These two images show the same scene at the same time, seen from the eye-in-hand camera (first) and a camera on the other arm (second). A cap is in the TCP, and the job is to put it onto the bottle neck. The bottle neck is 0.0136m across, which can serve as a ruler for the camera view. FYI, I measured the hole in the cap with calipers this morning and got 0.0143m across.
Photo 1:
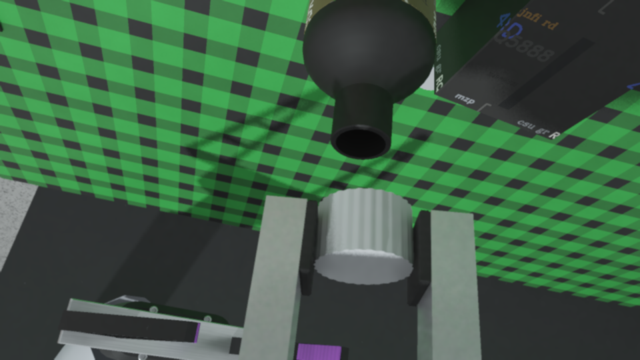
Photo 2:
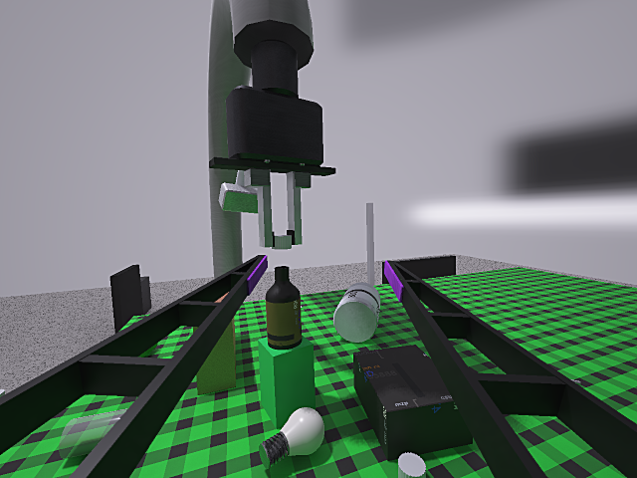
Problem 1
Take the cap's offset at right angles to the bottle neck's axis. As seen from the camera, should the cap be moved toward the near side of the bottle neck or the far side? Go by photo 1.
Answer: far
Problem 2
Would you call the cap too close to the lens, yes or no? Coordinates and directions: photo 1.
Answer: Yes
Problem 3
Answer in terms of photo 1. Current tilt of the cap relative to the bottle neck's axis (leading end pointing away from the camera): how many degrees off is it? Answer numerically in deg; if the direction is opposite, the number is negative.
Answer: 0
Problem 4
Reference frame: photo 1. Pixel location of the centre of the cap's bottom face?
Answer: [364, 210]
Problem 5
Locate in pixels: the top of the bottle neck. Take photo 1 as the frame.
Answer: [360, 144]
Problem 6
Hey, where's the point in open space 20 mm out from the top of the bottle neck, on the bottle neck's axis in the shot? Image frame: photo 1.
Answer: [353, 225]
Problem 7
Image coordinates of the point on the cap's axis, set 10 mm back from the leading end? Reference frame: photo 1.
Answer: [363, 257]
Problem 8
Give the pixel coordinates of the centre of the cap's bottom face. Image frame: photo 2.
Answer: [281, 248]
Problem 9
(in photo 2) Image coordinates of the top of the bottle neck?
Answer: [281, 267]
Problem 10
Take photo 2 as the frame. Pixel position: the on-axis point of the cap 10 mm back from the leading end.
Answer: [281, 237]
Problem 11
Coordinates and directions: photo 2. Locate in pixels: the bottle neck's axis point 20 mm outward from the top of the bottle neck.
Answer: [280, 246]
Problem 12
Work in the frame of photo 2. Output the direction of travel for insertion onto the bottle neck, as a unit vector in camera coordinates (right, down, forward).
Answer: [0.03, 1.00, 0.08]
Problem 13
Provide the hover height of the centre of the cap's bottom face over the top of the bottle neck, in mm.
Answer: 17.6 mm
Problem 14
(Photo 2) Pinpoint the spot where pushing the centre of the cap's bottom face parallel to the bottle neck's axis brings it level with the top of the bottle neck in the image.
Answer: [282, 266]
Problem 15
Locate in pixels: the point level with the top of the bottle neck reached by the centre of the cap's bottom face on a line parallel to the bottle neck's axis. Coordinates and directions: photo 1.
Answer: [369, 138]
